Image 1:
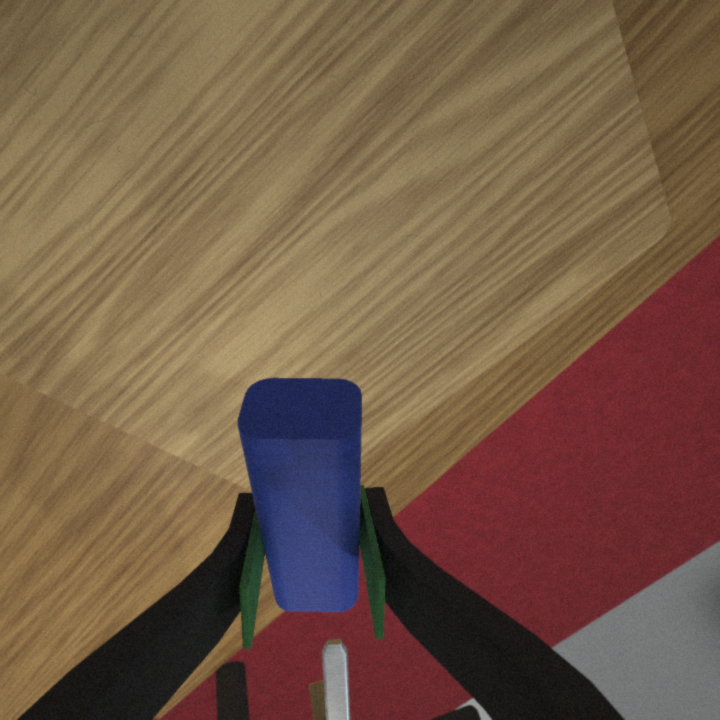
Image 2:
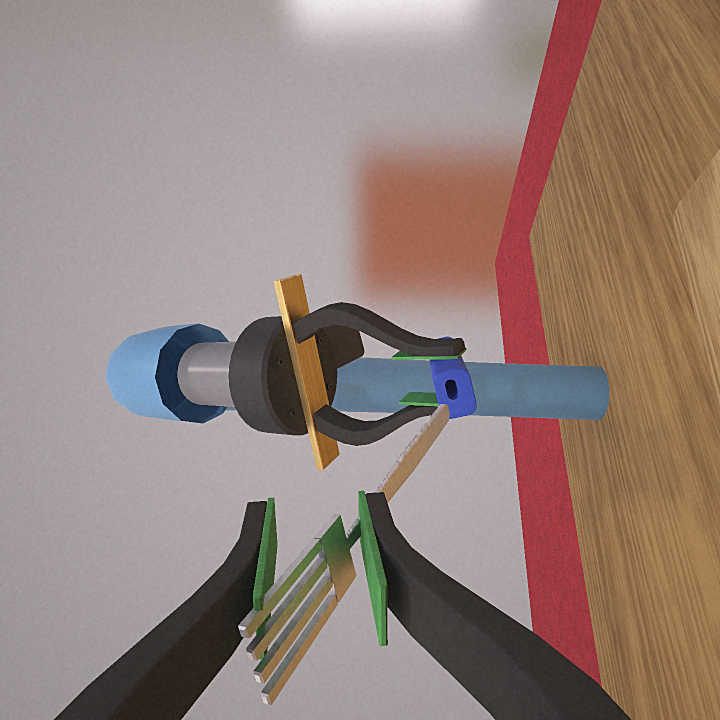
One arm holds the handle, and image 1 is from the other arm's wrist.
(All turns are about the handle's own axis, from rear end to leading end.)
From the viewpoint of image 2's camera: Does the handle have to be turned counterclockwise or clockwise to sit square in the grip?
Clockwise
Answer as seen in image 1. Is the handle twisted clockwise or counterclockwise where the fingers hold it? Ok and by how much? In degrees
14° clockwise
